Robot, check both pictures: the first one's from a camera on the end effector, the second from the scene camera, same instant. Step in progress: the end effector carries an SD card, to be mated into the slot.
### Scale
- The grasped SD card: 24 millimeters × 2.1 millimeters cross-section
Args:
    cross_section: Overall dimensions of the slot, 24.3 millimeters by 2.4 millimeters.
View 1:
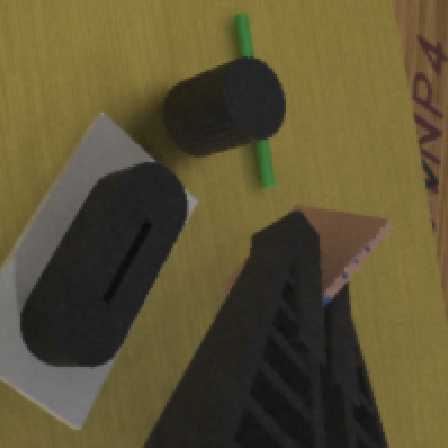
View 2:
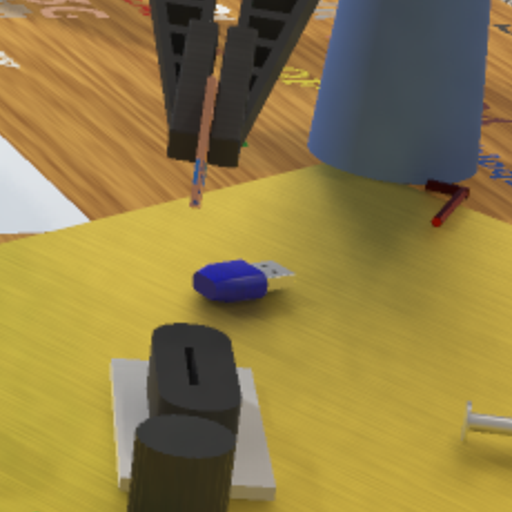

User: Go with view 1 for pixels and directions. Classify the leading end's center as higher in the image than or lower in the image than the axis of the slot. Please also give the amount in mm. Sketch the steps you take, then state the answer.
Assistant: Leading end at (260, 248), slot at (128, 260)
Gap along the axis ≈ 43.1 mm
Pushed straight in, it lands at (140, 267)
Its miss has a component of 8.1 px toward the bottom of the picture
Scale that way ≈ 4.11 px/mm
Offset = 8.1 / 4.11 = 2.0 mm
=> 2.0 mm lower
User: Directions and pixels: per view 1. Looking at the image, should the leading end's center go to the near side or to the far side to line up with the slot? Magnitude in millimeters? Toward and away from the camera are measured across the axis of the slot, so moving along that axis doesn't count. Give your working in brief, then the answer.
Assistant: View 1: leading end at (260, 248), slot at (128, 260)
View 2: leading end at (195, 208), slot at (191, 366)
Let g be the gap along the axis, d the offset away from view 1's camera, and s the offset downward in view 1
s ≈ 2.0 mm
In view 1 it looks 27.3 mm out along the axis: 0.57 g + 0.82 d - 0.01 s = 27.3
In view 2 it looks 39.1 mm out along the axis: 0.92 g - 0.3 d + 0.25 s = 39.1
Solving: g = 43.1 mm, d = 3.4 mm
=> 3.4 mm to the near side
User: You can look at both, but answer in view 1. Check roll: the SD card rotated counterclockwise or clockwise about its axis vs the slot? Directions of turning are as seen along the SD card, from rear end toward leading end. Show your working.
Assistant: Across its leading end, its midline runs from (221, 290) to (298, 208)
Matched to the slot, that would run from (227, 295) to (293, 202)
So it's rolled about 8° clockwise
=> Clockwise
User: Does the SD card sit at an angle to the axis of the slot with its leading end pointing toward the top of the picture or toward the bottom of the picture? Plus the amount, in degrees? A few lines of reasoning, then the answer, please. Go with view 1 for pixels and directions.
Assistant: Leading end at (260, 248)
30 mm back along its center line: (343, 269)
If it were straight, that would be at (374, 231)
The difference has a component of 32.4 px toward the bottom of the picture
At about 5.59 px/mm, that's 32.4 / 5.59 = 5.8 mm
Its rear end leans asin(5.8 / 30) = 11° that way, so its leading end points toward the top of the picture
=> 11° up
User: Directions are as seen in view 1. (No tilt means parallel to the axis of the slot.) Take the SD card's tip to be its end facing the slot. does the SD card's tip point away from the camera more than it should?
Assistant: yes
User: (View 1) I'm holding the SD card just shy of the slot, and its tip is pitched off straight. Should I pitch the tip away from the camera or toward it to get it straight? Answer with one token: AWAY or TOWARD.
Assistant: TOWARD
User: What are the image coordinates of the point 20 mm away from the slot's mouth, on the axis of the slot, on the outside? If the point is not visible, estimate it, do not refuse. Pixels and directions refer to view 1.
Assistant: (178, 252)
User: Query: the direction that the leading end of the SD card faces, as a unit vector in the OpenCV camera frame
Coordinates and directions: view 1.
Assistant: [-0.51, -0.16, 0.85]
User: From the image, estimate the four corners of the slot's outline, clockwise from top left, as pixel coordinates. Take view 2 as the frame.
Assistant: (184, 347), (193, 347), (199, 385), (189, 384)
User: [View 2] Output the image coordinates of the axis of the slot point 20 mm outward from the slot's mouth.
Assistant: (199, 294)
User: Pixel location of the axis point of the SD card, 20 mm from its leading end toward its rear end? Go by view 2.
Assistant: (206, 128)
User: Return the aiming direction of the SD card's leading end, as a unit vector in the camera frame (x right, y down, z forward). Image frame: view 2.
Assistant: [-0.15, 0.98, 0.09]
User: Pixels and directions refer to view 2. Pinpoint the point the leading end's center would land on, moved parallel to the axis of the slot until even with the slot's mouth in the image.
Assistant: (177, 366)
